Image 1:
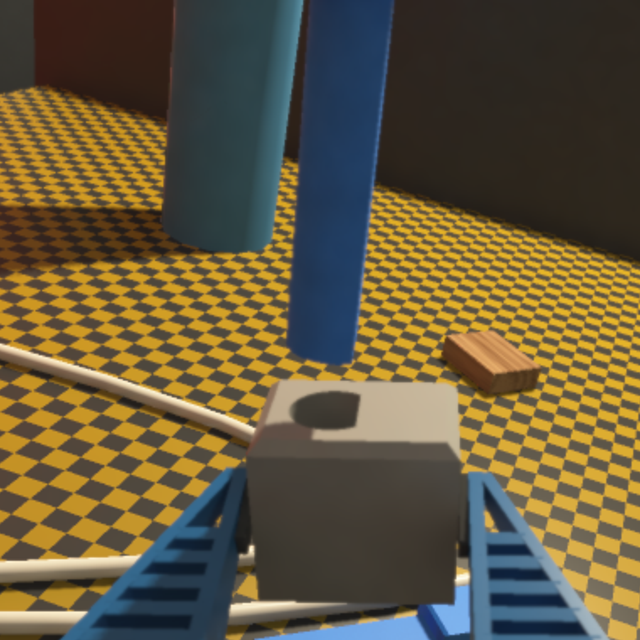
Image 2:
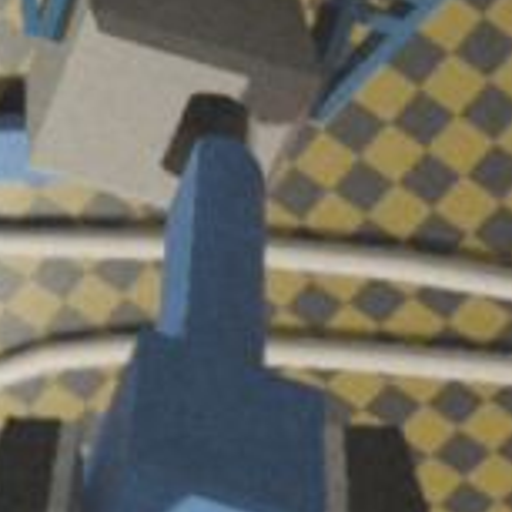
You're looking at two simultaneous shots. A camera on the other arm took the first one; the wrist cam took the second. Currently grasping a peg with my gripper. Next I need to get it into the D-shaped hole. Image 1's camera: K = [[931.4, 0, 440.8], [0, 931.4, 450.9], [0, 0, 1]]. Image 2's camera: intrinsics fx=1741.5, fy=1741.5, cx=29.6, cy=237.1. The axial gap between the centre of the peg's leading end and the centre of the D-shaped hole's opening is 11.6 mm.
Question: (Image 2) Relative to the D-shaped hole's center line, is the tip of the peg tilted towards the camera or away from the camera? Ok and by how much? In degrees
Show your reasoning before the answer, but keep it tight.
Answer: If it were straight, the peg would be seen about 32° from end-on
It's seen about 28° from end-on
Its tail end leans 32 - 28 = 4° towards the camera, so its tip points away from the camera
Answer: Away, 4°

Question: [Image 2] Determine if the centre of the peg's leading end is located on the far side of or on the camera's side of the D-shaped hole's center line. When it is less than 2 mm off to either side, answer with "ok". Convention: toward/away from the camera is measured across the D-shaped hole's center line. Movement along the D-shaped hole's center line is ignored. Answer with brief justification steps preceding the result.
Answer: Image 2: tip at (211, 183), D-shaped hole at (204, 138)
Image 1: tip at (329, 345), D-shaped hole at (332, 409)
Let g be the gap along the axis, d the offset away from image 2's camera, and s the offset to the right in image 2
s ≈ 0.1 mm
In image 2 it looks 6.0 mm out along the axis: 0.51 g + 0.86 d = 6.0
In image 1 it looks 10.4 mm out along the axis: 0.89 g + 0.42 d - 0.17 s = 10.4
Solving: g = 11.7 mm, d = 0.0 mm
Answer: ok

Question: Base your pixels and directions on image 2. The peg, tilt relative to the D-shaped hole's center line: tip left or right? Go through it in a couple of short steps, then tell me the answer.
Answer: Tip at (211, 183)
50 mm back along its center line: (199, 404)
If it were straight, that would be at (249, 430)
The difference has a component of 45.0 px left
At about 9.38 px/mm, that's 45.0 / 9.38 = 4.8 mm
Its tail end leans asin(4.8 / 50) = 6° that way, so its tip points right
Answer: Right
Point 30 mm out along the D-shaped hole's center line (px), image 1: (326, 232)
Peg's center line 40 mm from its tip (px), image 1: (354, 85)
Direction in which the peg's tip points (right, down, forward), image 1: [-0.15, 0.85, 0.51]
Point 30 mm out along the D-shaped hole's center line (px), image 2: (223, 262)
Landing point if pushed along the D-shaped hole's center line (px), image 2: (204, 138)
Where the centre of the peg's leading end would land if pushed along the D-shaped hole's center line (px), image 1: (332, 409)
